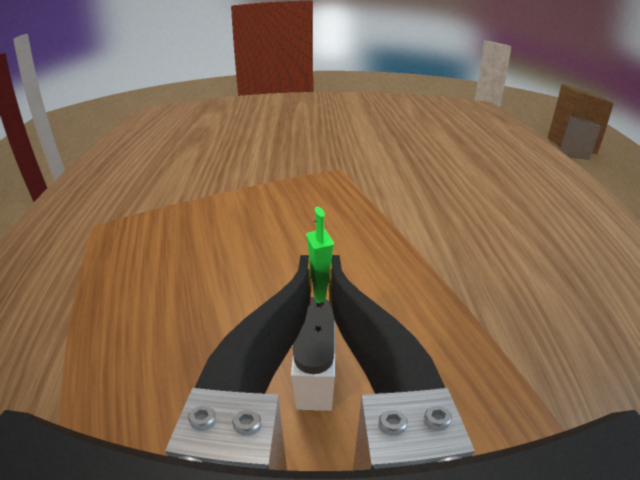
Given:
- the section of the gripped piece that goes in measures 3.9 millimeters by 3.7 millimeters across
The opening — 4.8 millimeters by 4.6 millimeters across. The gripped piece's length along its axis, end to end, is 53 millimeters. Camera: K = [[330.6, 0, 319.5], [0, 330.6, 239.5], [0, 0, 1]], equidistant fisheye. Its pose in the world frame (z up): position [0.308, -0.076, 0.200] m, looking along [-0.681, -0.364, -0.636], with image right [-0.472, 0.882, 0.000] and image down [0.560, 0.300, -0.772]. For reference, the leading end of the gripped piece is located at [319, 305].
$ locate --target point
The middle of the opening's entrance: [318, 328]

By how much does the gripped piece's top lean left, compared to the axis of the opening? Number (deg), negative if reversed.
0.0
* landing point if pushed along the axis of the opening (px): [319, 330]

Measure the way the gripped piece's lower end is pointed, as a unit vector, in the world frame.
[0.00, 0.00, -1.00]
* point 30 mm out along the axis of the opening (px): [318, 290]

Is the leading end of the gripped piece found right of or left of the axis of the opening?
right

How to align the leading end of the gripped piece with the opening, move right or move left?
left

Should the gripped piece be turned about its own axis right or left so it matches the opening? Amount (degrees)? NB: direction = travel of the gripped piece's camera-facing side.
Can't tell exactly from this view: somewhere between 48.0 degrees left and 9.0 degrees left. I'd look again from closer, or from another side.
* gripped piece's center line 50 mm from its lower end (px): [319, 219]

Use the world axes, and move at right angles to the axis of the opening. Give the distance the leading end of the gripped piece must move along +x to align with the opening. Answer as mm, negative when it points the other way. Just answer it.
-0.5

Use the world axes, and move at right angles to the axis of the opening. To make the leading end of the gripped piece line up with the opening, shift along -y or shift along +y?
-y
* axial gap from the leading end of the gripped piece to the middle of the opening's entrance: 20.7 mm
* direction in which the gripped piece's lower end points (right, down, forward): [0.00, 0.77, 0.64]
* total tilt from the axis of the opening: 0.0 degrees
